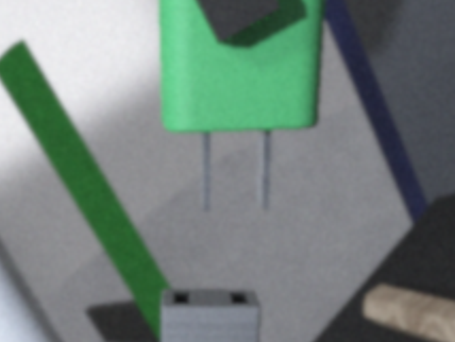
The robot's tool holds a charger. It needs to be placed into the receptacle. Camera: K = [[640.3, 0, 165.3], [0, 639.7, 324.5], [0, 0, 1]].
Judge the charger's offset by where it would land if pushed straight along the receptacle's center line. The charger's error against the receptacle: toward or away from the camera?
Away
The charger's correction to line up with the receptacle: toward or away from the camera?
Toward
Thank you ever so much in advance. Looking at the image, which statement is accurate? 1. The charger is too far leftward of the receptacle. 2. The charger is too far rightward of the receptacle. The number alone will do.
2
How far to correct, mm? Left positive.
5 mm
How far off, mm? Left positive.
-5 mm
